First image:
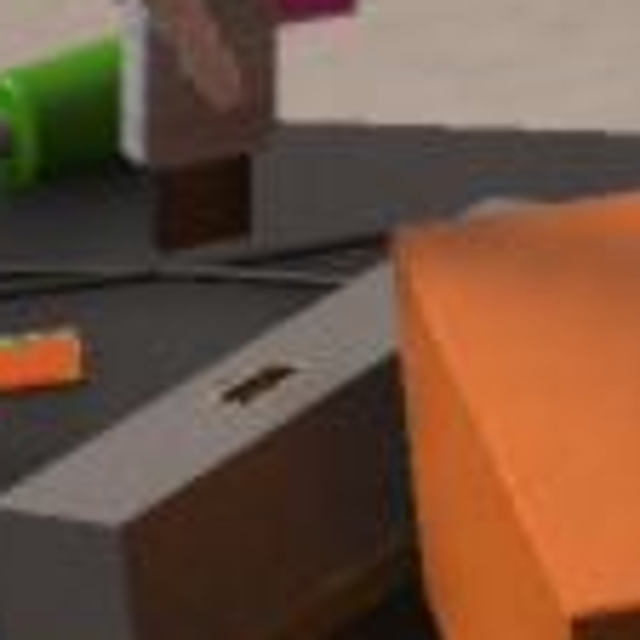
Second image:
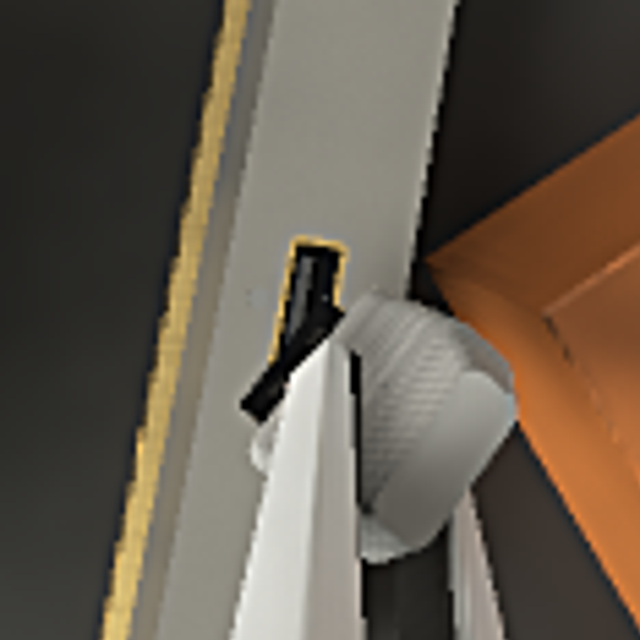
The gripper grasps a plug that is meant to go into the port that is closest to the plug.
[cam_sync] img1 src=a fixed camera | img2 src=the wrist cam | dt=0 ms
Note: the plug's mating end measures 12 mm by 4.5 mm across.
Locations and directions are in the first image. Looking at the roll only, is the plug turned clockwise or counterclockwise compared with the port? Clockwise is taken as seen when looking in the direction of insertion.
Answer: Clockwise
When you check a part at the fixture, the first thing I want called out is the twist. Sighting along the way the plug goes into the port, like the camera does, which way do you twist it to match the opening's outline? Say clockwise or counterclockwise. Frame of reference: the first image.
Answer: counterclockwise
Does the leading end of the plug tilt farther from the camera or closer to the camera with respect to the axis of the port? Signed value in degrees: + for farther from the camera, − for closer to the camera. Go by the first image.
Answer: 5
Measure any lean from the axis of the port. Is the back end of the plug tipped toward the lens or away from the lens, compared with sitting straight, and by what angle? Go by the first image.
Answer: Toward the lens, 5°
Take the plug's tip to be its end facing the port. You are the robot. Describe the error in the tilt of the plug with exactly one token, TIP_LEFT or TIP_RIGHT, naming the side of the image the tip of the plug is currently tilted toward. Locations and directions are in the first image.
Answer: TIP_LEFT
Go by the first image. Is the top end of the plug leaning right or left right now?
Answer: Right
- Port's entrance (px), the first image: (258, 384)
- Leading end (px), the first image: (198, 239)
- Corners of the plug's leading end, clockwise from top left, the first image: (145, 241), (236, 223), (252, 237), (161, 255)
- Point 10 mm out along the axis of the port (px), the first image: (250, 308)
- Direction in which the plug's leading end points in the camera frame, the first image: [-0.07, 0.93, 0.36]
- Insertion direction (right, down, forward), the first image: [0.06, 0.95, 0.29]
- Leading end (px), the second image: (297, 365)
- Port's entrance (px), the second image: (308, 305)
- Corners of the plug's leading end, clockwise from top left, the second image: (320, 296), (355, 326), (273, 435), (237, 405)
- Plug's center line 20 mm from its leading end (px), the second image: (370, 411)
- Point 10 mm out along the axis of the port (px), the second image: (325, 318)
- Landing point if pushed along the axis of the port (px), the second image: (266, 334)
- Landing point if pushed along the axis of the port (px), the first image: (216, 391)
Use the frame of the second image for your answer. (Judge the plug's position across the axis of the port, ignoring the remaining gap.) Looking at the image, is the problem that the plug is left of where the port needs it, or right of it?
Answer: It's left of it.
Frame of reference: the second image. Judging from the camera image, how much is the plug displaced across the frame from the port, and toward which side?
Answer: 4 mm toward the left
